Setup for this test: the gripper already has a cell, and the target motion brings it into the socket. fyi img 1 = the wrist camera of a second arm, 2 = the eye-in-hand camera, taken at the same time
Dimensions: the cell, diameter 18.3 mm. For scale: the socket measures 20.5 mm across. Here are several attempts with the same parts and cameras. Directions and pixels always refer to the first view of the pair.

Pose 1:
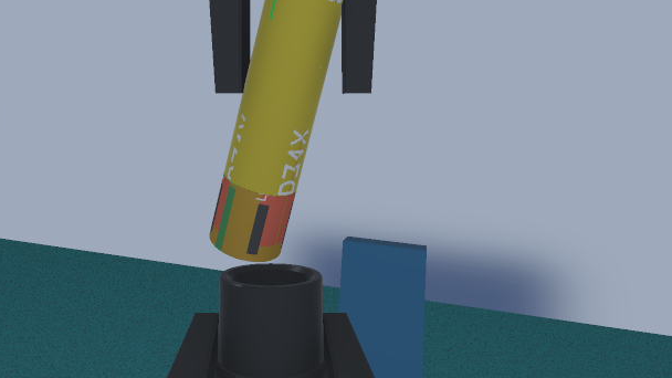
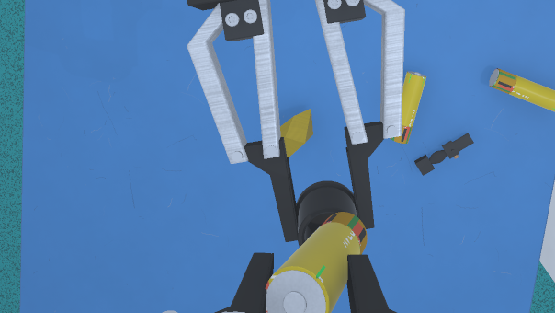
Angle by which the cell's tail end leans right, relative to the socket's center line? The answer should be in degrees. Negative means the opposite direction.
13
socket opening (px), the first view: (270, 274)
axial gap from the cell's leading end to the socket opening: 8.4 mm

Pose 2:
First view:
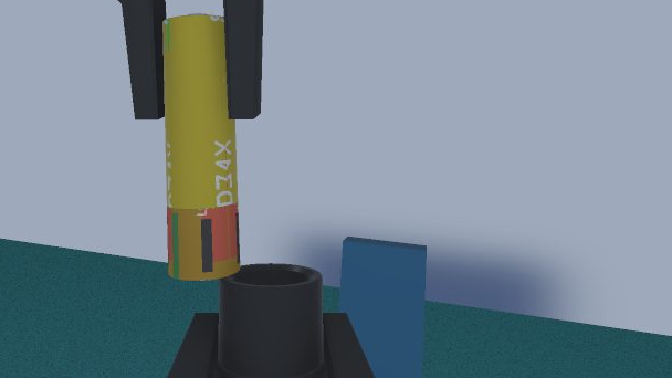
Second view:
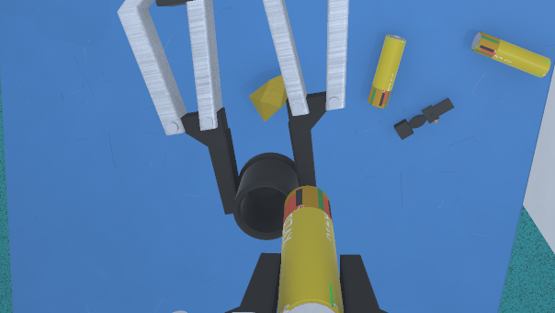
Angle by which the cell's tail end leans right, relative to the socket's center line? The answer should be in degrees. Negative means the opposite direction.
-2
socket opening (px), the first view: (270, 274)
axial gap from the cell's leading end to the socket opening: 0.6 mm

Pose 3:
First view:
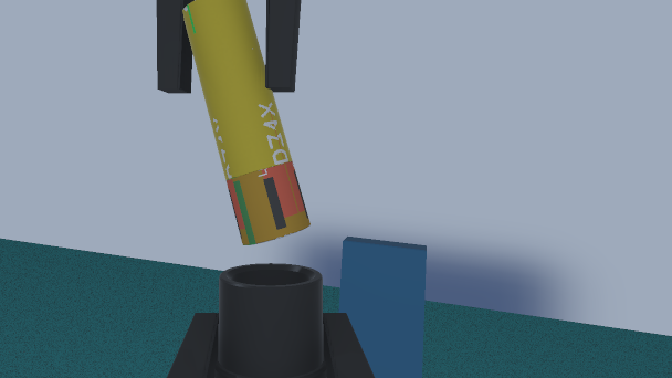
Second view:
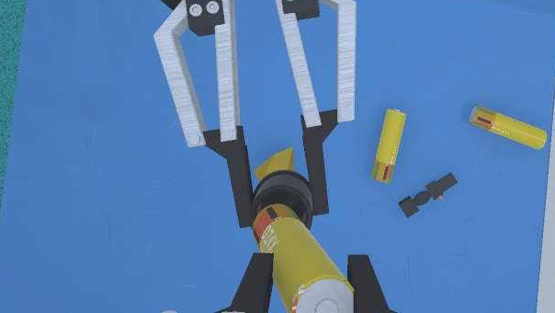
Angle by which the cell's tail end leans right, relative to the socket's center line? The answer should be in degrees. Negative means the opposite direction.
-16
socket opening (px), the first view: (270, 274)
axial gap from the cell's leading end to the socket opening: 9.4 mm

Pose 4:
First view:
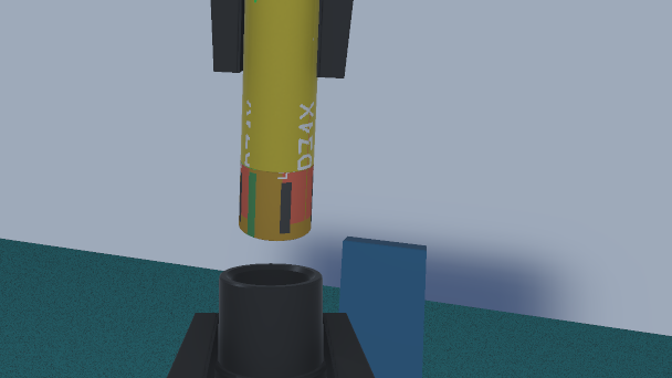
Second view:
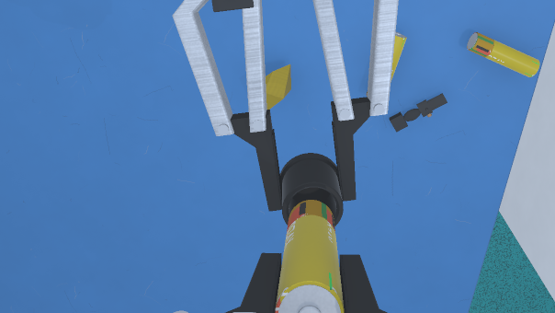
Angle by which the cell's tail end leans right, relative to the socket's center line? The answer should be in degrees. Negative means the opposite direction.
2
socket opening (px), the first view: (270, 274)
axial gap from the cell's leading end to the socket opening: 12.2 mm
